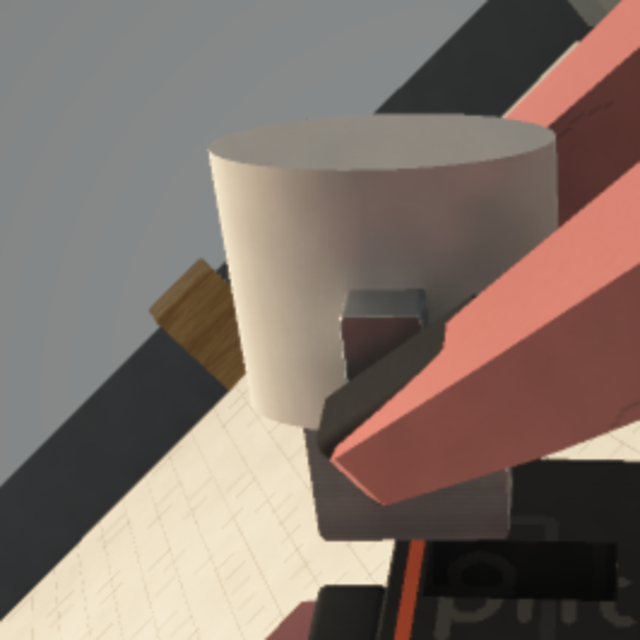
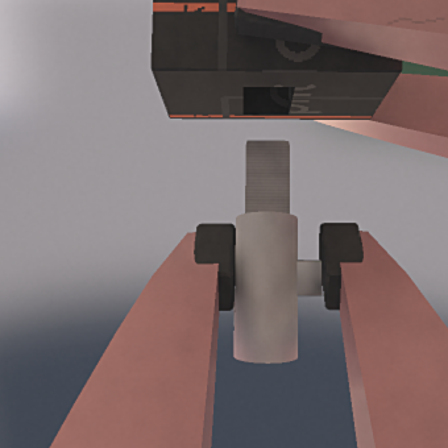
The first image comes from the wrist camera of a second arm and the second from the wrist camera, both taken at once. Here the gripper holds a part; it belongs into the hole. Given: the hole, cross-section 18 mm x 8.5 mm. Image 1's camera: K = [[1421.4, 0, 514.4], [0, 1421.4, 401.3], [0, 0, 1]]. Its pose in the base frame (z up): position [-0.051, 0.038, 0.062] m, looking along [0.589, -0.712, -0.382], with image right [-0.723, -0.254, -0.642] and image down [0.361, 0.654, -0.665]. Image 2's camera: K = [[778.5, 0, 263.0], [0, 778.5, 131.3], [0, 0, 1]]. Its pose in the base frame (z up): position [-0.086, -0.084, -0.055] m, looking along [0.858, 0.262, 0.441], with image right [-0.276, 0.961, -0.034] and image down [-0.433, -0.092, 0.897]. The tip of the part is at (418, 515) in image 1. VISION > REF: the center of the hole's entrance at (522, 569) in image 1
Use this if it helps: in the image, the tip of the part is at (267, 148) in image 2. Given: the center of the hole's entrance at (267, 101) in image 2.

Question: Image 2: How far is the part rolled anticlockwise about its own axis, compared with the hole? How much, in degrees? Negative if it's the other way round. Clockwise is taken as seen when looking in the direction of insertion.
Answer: 1
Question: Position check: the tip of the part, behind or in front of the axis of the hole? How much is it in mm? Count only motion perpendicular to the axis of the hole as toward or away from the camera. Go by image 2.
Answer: 9.5 mm behind
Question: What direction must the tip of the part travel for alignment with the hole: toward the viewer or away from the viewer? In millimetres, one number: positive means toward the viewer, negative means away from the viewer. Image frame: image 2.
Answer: 9.5
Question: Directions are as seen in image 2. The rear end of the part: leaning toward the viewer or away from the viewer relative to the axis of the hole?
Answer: away
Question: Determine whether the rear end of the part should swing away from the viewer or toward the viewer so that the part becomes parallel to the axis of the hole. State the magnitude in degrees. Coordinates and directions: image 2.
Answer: 2 deg toward
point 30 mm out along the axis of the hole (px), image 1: (520, 290)
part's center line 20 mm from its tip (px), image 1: (399, 327)
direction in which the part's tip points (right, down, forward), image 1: [0.04, 0.84, 0.54]
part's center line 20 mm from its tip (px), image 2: (266, 258)
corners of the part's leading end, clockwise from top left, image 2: (247, 140), (288, 140), (285, 156), (248, 155)
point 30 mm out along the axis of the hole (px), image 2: (267, 277)
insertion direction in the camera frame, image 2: [0.00, -0.97, 0.23]
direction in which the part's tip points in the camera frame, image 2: [0.01, -0.98, 0.20]
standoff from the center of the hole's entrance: 6.3 mm
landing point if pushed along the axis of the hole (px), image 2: (267, 115)
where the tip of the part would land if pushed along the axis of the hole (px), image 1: (421, 568)
